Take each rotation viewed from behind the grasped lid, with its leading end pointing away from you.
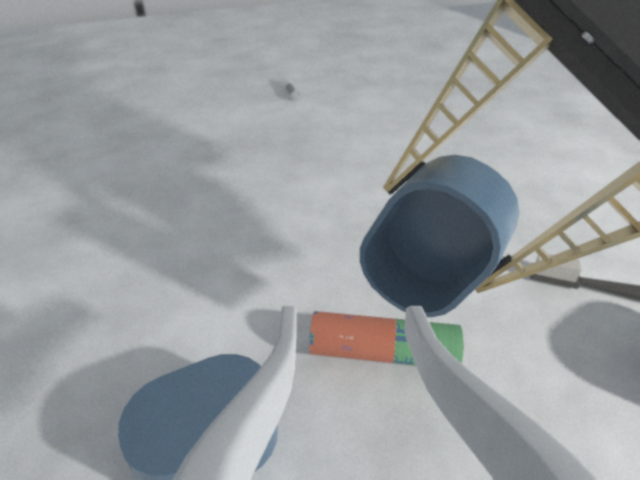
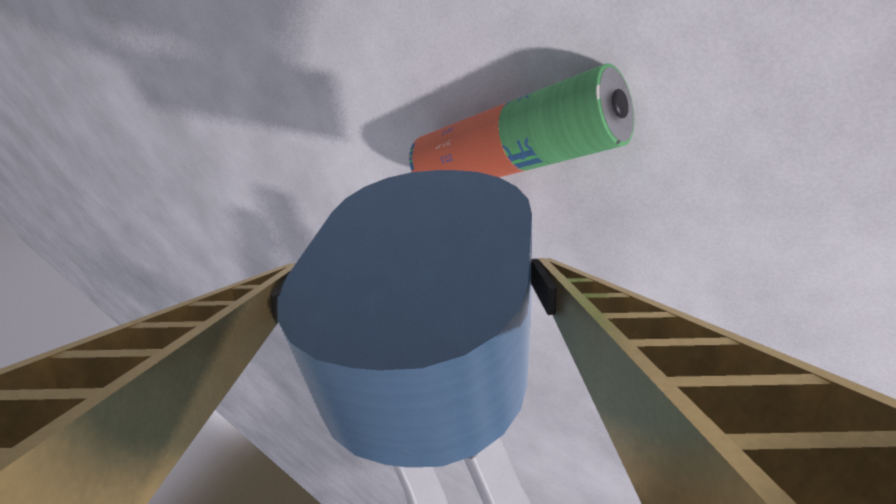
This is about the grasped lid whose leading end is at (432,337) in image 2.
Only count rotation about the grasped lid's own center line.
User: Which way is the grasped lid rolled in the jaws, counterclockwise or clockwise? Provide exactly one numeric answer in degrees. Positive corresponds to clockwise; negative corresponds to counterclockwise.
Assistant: 11

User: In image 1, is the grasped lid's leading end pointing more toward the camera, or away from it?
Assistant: Toward

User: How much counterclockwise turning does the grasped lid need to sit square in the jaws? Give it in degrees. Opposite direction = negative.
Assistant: 11
